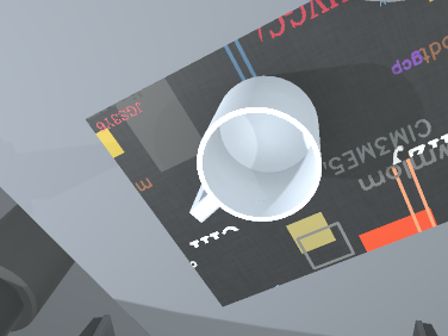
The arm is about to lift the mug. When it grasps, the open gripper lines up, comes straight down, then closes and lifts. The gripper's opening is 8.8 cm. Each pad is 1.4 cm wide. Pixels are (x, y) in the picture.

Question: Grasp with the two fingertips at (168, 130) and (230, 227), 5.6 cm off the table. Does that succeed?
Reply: Yes.
